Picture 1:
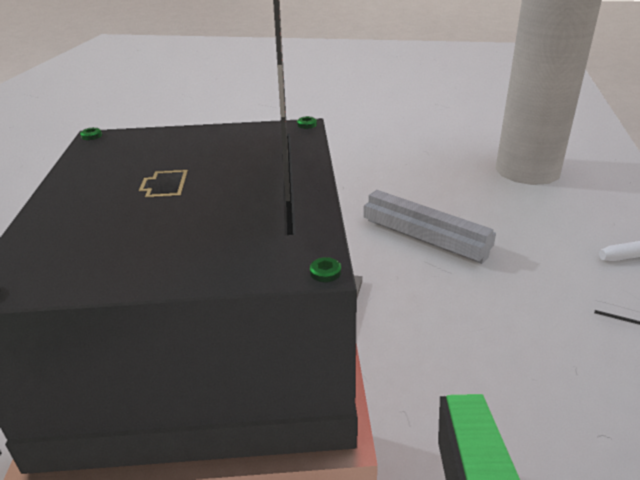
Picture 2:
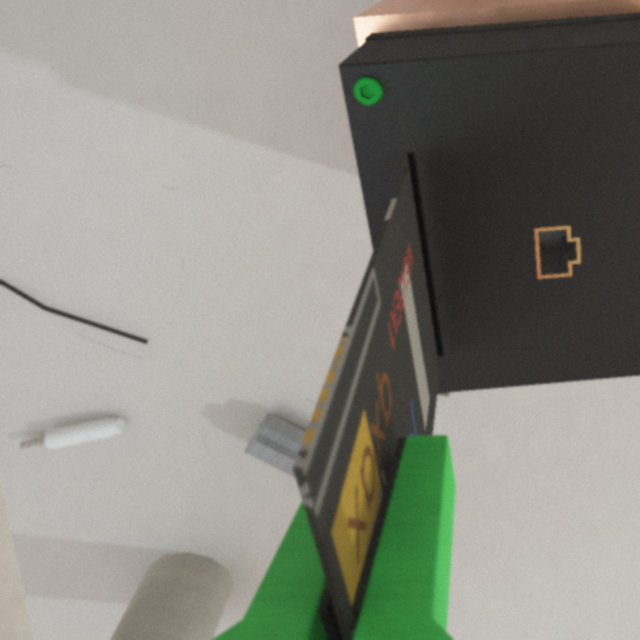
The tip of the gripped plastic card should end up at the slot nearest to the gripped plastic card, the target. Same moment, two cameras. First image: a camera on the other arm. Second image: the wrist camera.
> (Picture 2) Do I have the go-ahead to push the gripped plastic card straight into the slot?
Yes. It's lined up and straight, so push it straight in.
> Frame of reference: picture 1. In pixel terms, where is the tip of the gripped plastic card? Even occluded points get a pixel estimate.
(285, 148)
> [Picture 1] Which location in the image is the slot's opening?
(287, 176)
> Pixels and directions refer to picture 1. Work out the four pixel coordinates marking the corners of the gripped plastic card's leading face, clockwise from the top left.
(282, 111), (286, 111), (289, 198), (285, 198)
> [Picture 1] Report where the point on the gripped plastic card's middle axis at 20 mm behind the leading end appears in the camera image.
(281, 67)
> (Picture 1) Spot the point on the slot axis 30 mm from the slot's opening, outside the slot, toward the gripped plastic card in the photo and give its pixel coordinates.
(279, 58)
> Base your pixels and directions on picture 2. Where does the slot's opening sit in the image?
(426, 263)
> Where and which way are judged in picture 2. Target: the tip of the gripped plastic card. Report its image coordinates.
(423, 278)
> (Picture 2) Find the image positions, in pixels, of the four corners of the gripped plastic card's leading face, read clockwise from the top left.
(405, 173), (409, 172), (438, 370), (435, 370)
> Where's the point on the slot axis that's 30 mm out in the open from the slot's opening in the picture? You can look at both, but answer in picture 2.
(413, 332)
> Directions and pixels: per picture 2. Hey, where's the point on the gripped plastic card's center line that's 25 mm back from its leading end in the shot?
(411, 340)
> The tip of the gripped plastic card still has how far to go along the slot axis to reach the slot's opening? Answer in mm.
8 mm
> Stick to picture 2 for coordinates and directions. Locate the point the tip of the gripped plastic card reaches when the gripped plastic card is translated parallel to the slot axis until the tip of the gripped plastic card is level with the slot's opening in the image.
(426, 263)
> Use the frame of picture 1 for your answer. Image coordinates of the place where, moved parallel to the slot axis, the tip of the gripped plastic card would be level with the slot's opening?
(287, 176)
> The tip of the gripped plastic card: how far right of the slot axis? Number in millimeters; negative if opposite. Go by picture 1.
0
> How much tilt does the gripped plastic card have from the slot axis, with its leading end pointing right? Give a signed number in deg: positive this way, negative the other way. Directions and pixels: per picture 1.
-0.4
